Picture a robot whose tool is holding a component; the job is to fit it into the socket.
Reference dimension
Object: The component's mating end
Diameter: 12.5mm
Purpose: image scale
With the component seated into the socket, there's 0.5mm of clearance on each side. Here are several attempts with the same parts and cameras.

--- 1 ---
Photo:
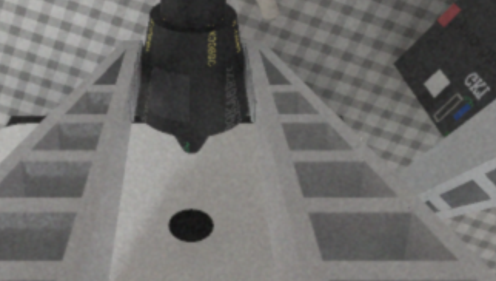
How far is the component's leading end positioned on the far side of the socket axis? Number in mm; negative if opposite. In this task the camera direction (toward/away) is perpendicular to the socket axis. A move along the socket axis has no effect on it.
-3
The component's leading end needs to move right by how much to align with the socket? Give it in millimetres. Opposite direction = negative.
0

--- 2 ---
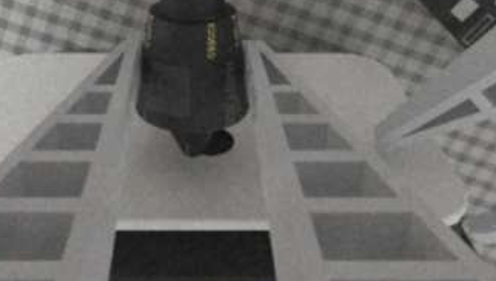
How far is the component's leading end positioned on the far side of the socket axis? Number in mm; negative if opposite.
-6
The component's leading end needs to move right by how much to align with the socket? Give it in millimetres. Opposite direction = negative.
5
